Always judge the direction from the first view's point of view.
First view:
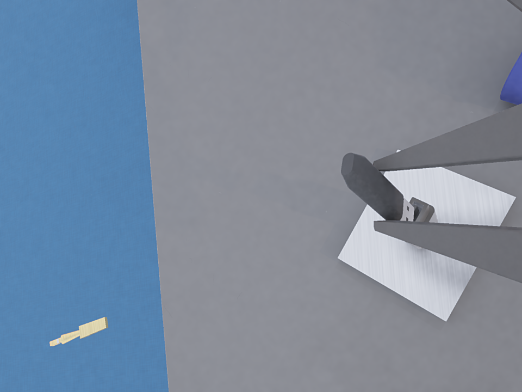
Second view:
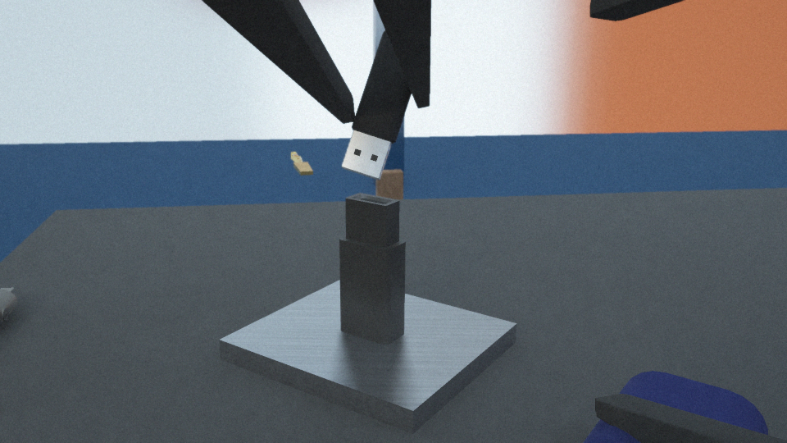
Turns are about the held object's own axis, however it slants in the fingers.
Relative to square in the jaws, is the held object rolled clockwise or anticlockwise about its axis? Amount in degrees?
10° anticlockwise

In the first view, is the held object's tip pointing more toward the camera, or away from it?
away
